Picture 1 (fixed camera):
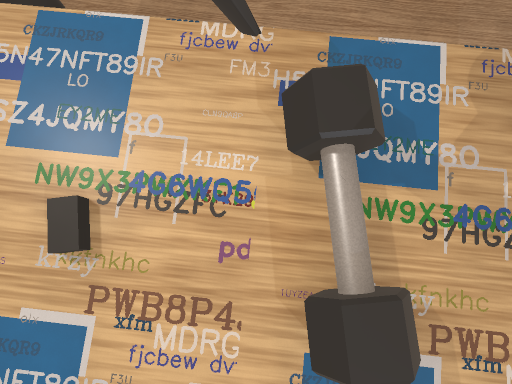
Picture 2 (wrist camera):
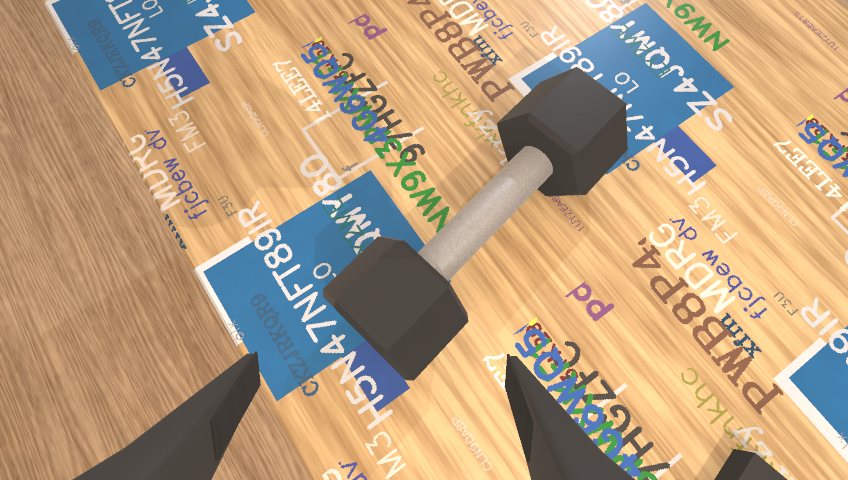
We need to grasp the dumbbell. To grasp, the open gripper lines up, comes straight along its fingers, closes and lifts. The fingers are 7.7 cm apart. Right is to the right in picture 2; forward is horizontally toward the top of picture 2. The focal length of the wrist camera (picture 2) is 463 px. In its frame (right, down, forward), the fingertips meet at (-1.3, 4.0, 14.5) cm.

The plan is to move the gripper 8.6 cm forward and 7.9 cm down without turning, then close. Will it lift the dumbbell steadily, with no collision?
No

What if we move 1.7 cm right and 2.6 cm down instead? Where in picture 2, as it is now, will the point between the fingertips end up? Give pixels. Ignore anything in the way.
(433, 372)

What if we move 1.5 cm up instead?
(379, 367)

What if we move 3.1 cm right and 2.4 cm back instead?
(483, 451)

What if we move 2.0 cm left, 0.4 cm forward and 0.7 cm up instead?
(315, 355)

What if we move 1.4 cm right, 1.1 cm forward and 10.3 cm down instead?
(423, 356)

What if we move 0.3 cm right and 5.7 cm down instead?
(400, 375)

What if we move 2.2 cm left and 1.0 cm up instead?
(305, 367)

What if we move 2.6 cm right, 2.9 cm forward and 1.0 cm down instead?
(460, 284)
